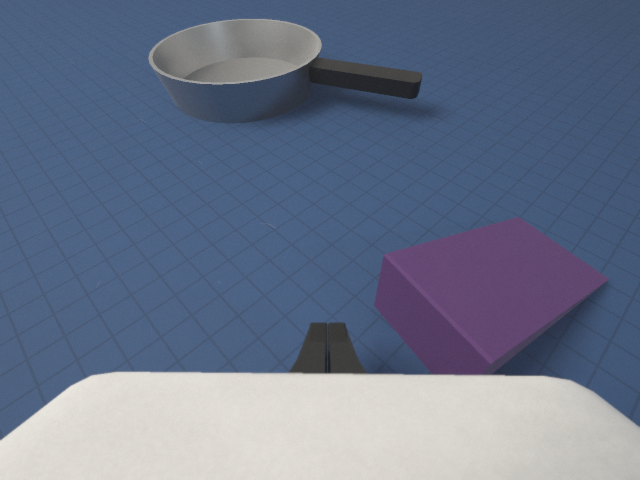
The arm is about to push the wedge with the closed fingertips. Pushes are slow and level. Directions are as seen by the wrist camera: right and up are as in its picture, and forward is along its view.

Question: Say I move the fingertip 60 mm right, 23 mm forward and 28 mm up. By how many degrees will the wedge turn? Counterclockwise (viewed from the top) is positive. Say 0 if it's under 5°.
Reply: -13

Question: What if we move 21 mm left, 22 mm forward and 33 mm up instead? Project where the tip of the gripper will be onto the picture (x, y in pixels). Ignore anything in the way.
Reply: (282, 254)
